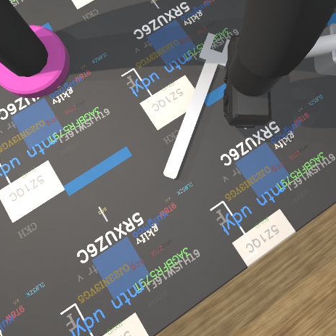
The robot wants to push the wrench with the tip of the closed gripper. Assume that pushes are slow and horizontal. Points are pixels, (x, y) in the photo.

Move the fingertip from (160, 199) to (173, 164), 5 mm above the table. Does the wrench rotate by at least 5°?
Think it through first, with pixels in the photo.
In the photo, it goes mostly up.
The center of mass is at (198, 98).
The push's line passes through the center of mass.
Pushing up, through the center of mass, slides it with almost no turn.
Answer: No.
